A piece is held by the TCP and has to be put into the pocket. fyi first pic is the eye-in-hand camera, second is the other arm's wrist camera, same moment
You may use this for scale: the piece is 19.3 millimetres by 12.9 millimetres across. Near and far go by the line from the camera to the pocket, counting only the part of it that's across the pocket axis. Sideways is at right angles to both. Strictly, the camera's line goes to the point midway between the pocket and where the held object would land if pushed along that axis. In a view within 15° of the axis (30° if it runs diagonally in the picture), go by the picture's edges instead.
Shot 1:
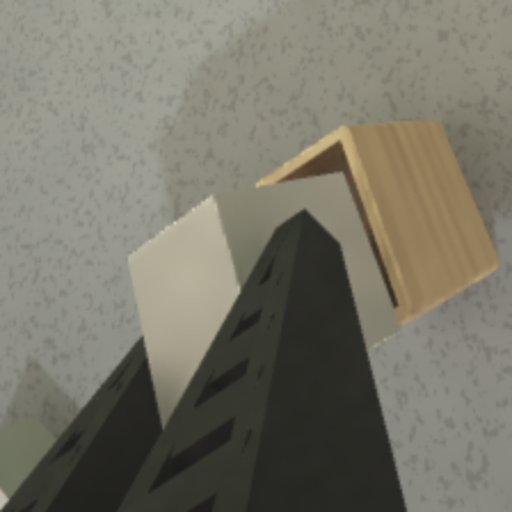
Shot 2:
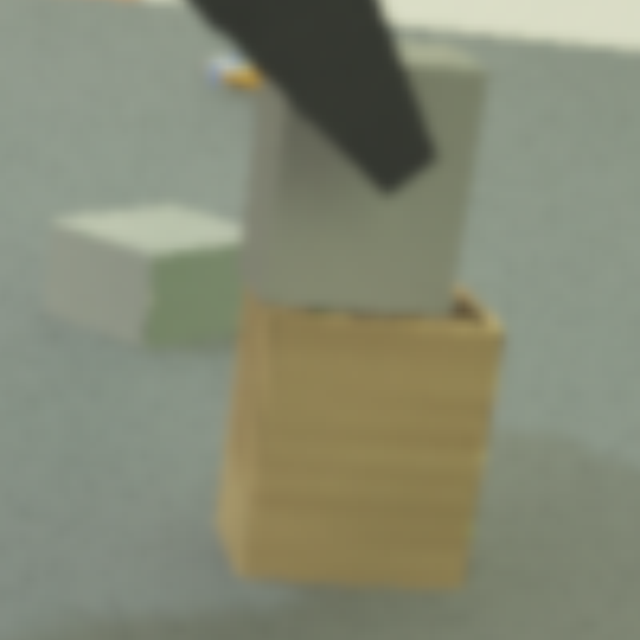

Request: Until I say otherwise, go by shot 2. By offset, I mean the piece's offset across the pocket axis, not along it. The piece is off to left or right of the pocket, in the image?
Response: Left
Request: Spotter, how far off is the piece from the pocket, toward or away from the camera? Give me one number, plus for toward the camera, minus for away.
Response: +1 mm
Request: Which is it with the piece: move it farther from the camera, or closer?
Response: Move it farther from the camera, 1 mm.
